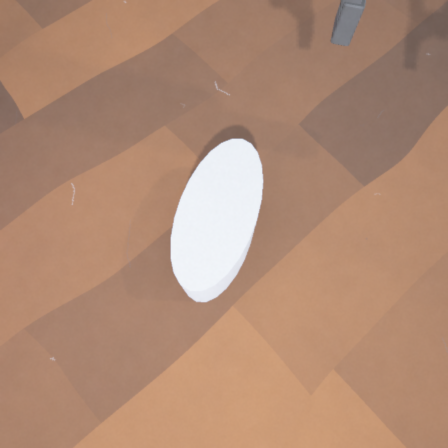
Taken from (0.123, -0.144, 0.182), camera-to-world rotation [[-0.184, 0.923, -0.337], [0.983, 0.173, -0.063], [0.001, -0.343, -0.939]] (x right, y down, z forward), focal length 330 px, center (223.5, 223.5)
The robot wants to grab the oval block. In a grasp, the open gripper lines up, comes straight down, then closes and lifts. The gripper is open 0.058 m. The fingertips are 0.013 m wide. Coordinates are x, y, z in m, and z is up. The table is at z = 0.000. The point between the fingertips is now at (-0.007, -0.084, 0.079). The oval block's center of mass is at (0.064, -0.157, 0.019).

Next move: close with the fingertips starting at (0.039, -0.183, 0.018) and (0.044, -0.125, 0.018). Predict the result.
It's held firmly, and lifts cleanly.
